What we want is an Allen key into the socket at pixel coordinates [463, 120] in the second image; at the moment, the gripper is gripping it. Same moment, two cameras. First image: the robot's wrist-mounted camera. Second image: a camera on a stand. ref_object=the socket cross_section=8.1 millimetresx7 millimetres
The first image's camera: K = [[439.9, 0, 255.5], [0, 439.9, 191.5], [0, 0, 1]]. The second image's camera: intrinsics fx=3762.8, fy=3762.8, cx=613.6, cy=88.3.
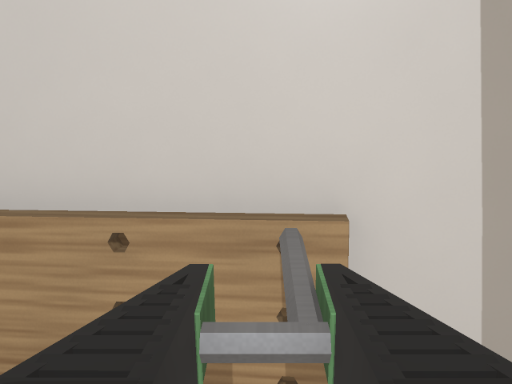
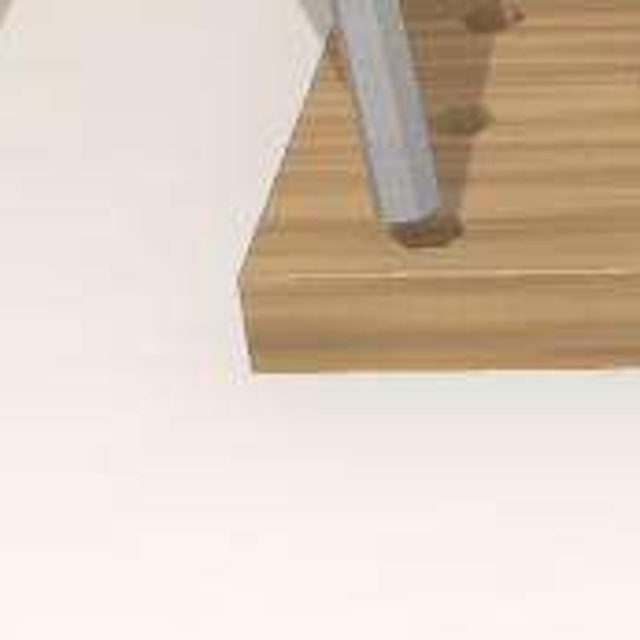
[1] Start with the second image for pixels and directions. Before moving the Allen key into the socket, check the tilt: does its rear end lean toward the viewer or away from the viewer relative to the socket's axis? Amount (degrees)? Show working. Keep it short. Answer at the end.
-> If it were straight, the Allen key would be seen about 60° from end-on
It's seen about 67° from end-on
Its rear end leans 67 - 60 = 7° away from the viewer, so its tip points toward the viewer
So: Away, 7°
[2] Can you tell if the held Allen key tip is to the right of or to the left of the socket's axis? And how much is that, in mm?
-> Left, 7.3 mm
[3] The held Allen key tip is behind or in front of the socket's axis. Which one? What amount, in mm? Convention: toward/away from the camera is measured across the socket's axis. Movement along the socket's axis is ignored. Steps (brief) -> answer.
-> The second image: tip at [408, 212], socket at [463, 120]
The first image: tip at [290, 237], socket at [288, 317]
Let g be the gap along the axis, d the offset away from the second image's camera, and s the offset to the right in the second image
s ≈ -7.3 mm
In the second image it looks -9.2 mm out along the axis: 0.88 g + 0.48 d = -9.2
In the first image it looks -24.8 mm out along the axis: 0.41 g + 0.87 d + 0.28 s = -24.8
Solving: g = 5.1 mm, d = -28.6 mm
So: In front, 28.6 mm
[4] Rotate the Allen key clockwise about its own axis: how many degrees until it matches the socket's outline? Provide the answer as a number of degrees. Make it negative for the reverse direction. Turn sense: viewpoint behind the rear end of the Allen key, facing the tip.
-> 0
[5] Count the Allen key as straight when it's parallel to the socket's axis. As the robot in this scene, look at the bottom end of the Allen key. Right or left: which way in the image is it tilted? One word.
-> right
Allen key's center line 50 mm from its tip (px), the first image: [304, 318]
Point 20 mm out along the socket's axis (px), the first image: [285, 346]
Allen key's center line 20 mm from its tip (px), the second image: [372, 41]
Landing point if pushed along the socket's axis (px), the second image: [413, 253]
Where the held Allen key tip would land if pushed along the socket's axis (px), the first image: [291, 233]
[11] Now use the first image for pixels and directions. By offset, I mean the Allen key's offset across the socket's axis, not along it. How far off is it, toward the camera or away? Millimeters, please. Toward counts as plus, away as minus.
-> +29.5 mm
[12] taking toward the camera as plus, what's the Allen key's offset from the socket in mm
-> +29.5 mm
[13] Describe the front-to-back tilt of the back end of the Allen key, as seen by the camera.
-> Leaning away from the camera
